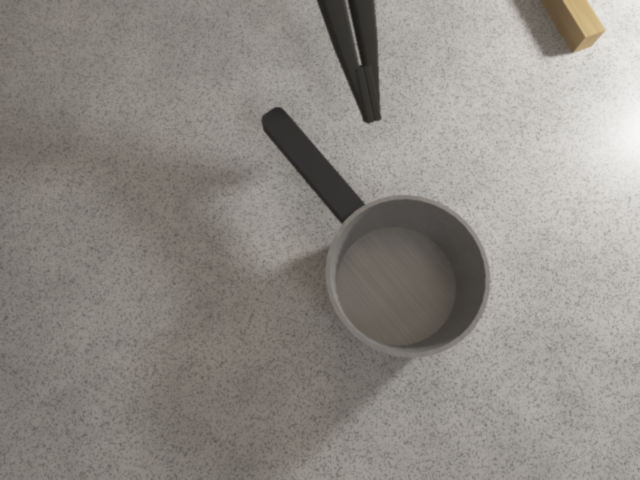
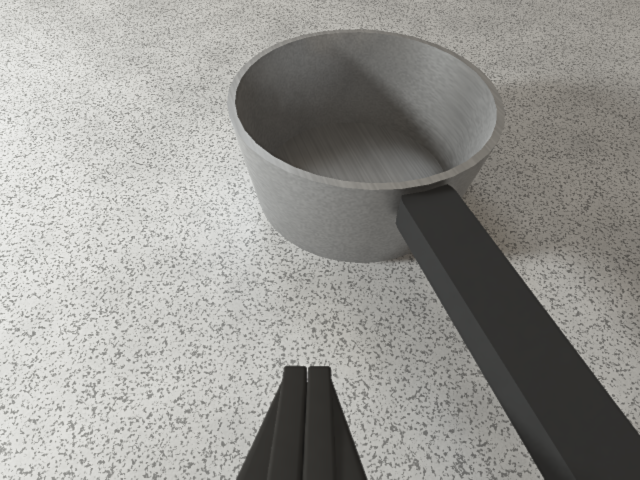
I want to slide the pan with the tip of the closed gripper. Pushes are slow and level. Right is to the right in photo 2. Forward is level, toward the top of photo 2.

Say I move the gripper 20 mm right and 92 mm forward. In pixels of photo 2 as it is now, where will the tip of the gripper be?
[360, 164]

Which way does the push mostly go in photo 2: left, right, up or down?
up

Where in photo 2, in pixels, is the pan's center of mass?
[363, 162]

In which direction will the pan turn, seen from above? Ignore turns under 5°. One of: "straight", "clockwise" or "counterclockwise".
straight
